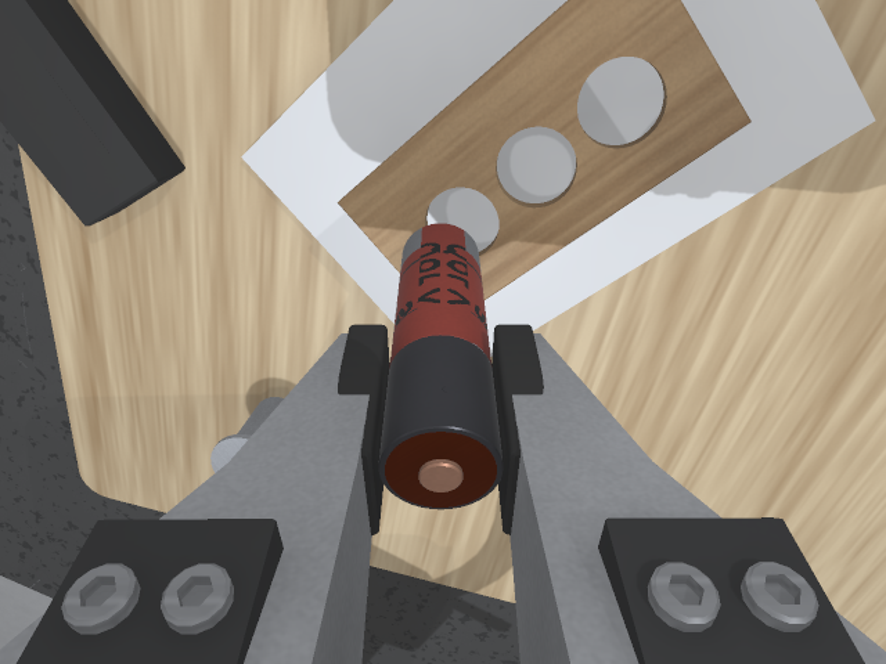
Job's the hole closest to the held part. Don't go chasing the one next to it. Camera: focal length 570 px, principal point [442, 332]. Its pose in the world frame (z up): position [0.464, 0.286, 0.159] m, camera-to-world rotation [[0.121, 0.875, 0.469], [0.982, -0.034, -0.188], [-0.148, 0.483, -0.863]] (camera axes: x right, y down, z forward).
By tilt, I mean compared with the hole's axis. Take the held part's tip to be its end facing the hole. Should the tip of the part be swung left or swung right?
It should be swung right.

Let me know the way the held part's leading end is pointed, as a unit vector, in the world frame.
[-0.14, -0.14, -0.98]

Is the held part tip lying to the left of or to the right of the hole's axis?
Left

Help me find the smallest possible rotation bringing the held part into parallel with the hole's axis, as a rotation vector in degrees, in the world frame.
[8, -8, 0]

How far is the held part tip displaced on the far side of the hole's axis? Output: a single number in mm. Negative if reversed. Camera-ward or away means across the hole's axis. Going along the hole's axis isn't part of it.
6

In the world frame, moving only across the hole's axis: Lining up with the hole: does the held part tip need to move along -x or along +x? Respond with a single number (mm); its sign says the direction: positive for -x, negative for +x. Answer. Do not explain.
4

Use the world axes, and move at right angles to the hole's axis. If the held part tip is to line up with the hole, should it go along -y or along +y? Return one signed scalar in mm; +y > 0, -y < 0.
4

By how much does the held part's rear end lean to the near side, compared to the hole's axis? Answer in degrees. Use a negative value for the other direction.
-3

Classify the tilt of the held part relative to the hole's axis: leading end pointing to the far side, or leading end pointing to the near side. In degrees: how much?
Near side, 3°

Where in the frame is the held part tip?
[440, 257]

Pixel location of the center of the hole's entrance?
[461, 224]

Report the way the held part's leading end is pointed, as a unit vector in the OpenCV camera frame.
[0.00, -0.59, 0.81]

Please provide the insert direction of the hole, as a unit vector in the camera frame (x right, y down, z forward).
[0.15, -0.48, 0.86]

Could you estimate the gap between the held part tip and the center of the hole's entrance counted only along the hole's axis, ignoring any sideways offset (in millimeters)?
11 mm

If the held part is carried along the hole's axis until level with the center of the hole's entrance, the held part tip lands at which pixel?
[447, 241]

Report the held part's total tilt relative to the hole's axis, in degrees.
11°
